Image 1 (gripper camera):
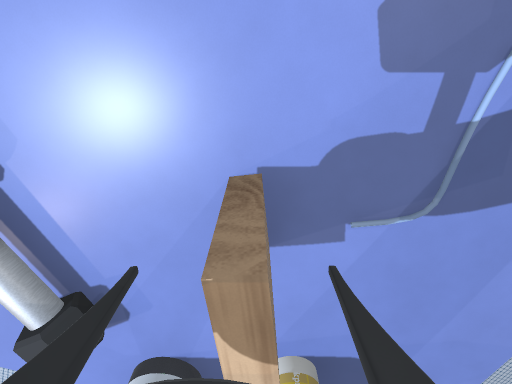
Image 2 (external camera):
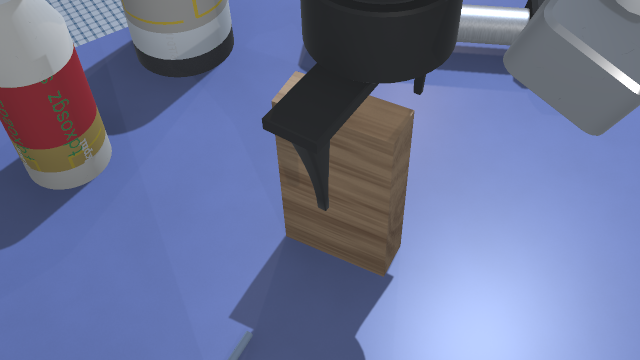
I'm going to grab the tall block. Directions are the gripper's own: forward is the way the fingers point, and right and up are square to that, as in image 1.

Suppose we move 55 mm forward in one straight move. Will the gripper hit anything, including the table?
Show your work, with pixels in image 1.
Path of the gripper's tip: [233, 269] to [240, 210]
Height above the table: 76 mm to 21 mm
After 34 mm, the body of the gripper hits the tall block at [274, 334].
Answer: Yes.

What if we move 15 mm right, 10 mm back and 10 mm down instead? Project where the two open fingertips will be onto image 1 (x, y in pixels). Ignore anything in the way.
[169, 305] and [368, 305]

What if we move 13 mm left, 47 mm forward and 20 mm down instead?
[154, 246] and [284, 245]
